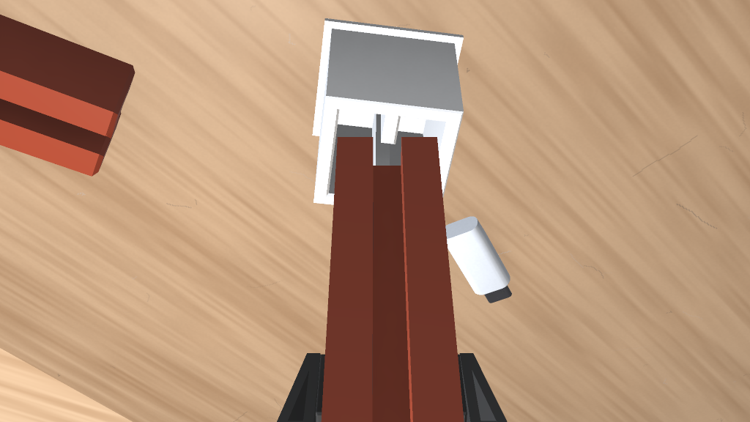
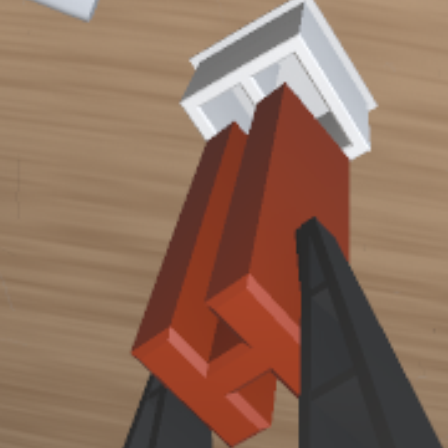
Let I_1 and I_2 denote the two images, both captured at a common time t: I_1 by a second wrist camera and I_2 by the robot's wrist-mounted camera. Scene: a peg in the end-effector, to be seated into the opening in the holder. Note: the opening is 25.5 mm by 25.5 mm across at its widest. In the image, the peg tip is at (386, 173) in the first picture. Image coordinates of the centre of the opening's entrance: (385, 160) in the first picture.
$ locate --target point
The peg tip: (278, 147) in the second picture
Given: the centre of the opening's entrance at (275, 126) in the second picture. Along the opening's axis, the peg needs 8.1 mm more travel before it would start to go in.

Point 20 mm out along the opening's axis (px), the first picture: (386, 213)
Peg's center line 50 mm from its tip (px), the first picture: (389, 332)
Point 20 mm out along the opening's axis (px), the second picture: (268, 160)
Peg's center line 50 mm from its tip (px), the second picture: (258, 258)
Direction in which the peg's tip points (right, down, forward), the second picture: [0.10, -0.51, 0.85]
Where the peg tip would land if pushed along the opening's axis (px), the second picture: (280, 134)
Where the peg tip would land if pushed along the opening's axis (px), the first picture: (386, 152)
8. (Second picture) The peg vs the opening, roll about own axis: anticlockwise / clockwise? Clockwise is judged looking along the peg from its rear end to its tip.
Anticlockwise
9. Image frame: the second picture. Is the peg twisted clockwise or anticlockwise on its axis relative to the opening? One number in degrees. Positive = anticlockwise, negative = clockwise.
8
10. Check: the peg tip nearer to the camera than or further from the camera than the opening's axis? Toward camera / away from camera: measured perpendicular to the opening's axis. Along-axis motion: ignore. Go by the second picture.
Further
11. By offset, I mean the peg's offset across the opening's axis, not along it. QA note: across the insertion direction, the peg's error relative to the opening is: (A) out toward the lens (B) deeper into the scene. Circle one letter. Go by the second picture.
B
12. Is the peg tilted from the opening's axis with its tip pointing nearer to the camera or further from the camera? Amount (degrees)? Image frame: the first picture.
0°
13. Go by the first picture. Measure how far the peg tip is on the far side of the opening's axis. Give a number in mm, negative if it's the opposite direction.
-2
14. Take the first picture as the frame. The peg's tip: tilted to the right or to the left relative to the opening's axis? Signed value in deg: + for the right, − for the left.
0
